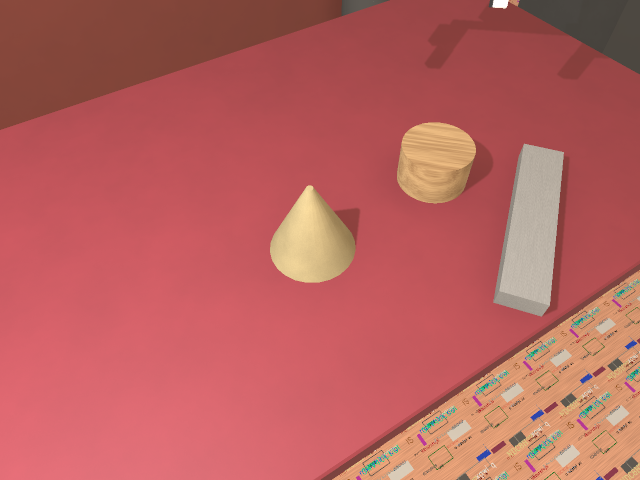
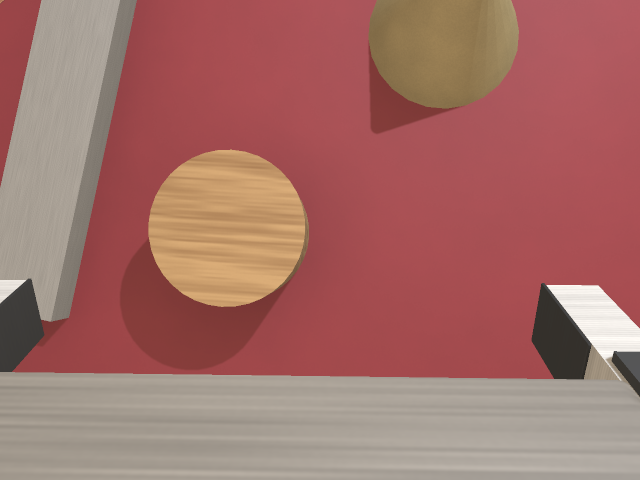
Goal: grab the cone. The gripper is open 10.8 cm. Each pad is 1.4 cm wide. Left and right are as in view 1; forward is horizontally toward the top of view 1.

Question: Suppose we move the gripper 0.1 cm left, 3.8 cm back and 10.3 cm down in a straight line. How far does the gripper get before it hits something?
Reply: All the way
